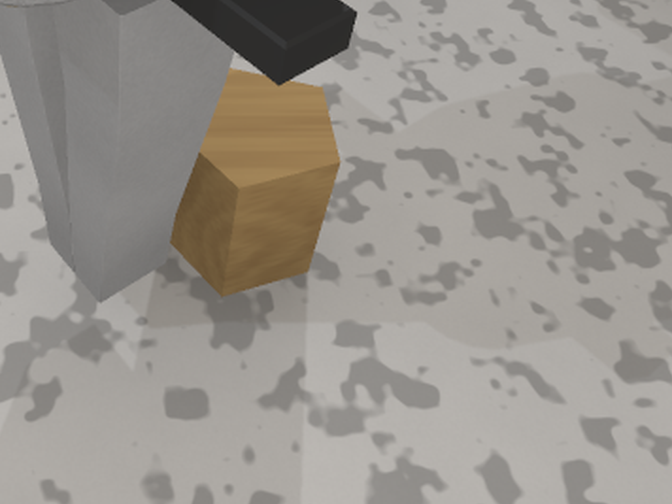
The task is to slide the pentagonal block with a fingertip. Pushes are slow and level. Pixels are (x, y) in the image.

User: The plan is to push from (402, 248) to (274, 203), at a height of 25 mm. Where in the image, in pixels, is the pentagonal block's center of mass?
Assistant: (248, 183)

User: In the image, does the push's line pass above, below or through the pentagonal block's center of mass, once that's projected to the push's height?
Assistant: Below it

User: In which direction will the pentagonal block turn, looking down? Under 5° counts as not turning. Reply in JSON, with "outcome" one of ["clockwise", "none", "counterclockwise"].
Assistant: {"outcome": "clockwise"}
